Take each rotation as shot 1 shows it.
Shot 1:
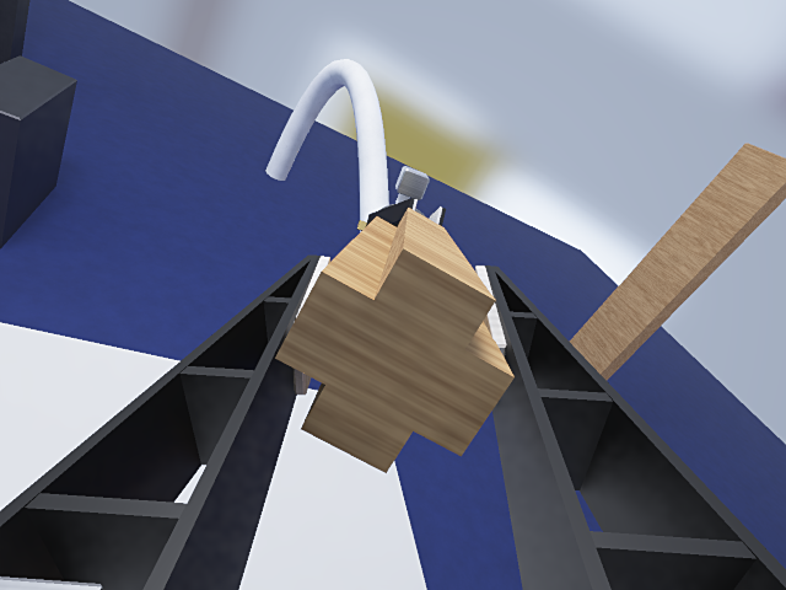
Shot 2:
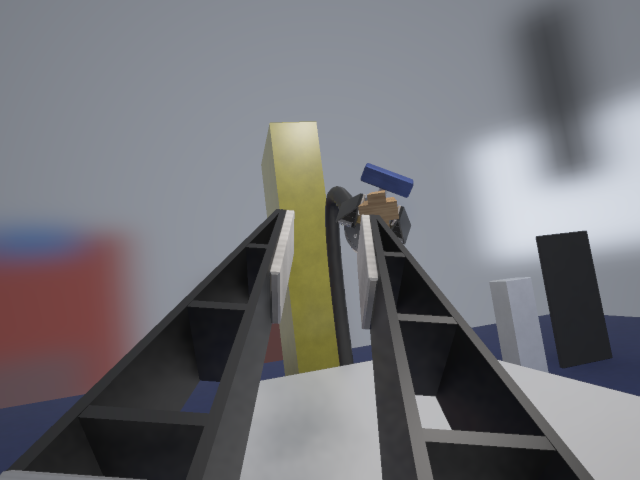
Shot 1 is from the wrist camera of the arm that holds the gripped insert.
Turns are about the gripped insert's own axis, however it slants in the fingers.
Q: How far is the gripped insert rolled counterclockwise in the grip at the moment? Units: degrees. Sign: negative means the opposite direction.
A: -26.0
